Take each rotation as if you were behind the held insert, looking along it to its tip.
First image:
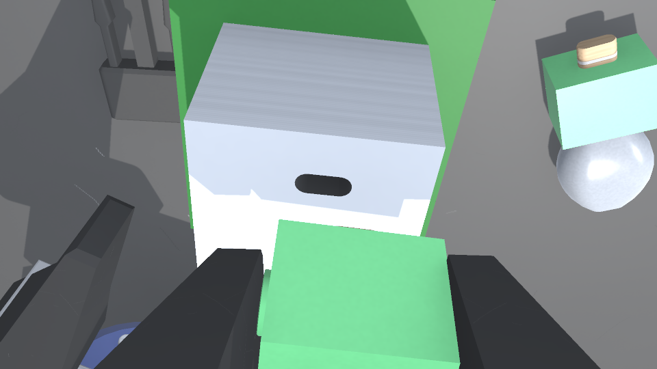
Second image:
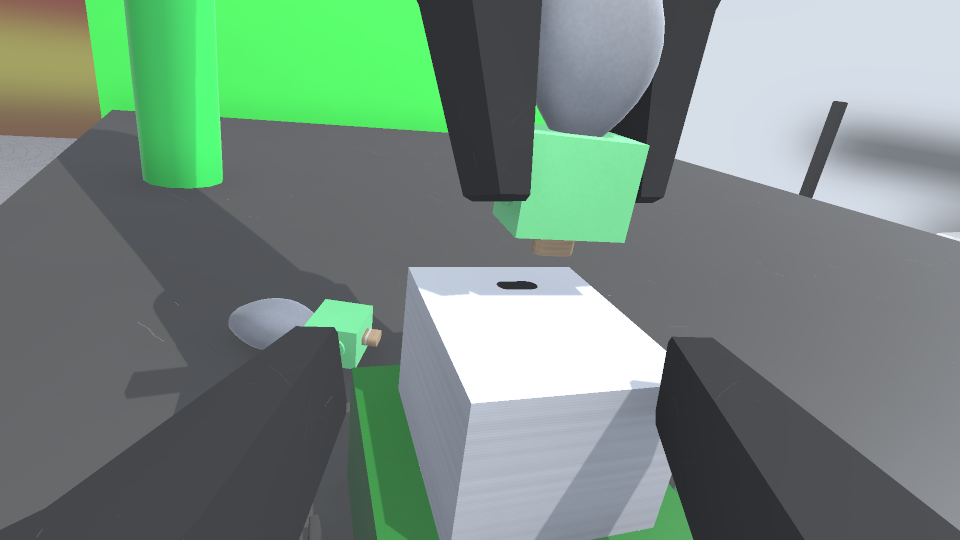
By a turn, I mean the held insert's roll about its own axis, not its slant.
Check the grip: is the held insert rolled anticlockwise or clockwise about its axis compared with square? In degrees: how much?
8.4° clockwise

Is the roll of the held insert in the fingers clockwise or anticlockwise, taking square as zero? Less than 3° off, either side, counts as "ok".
Clockwise
